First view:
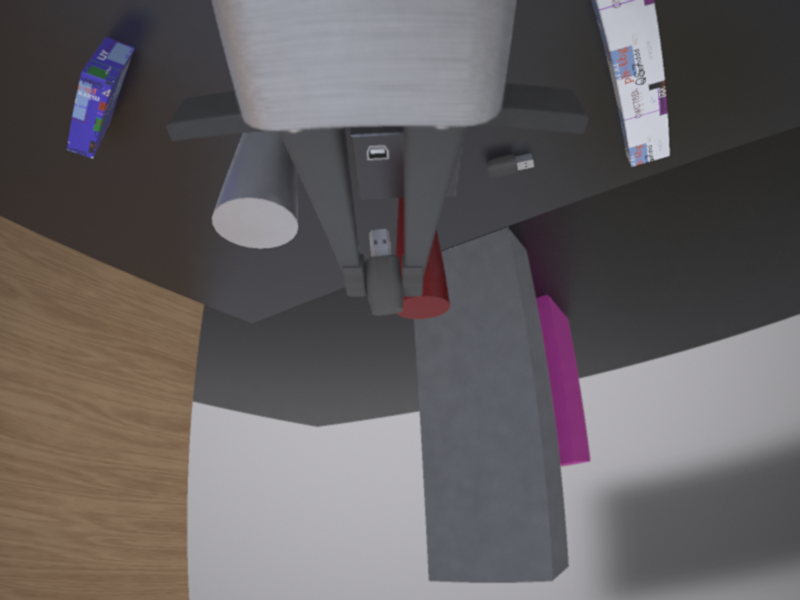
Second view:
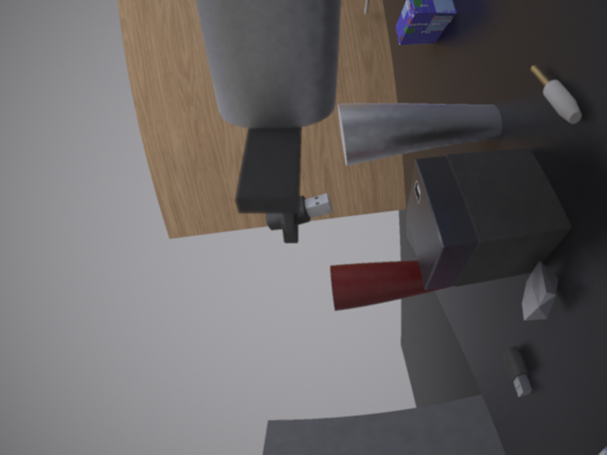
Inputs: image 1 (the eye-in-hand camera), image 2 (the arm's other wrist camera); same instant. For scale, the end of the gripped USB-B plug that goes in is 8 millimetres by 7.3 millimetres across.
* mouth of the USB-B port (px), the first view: (377, 152)
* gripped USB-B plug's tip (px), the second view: (329, 201)
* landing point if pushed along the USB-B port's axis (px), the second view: (417, 191)
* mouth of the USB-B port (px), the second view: (417, 191)
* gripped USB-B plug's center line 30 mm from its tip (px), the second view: (274, 217)
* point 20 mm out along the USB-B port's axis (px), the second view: (378, 195)
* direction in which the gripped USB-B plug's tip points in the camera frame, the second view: [0.94, -0.26, -0.21]
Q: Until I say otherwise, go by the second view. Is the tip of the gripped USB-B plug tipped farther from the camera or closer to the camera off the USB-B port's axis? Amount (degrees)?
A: closer, 5 deg
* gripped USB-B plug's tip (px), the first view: (379, 232)
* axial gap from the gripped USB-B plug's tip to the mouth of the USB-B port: 44.6 mm
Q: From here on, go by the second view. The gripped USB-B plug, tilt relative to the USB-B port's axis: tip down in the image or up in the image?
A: up
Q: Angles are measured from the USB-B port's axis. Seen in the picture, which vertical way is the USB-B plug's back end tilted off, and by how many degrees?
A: Down, 9°
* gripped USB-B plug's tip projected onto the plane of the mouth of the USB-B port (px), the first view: (377, 152)
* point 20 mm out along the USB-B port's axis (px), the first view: (378, 185)
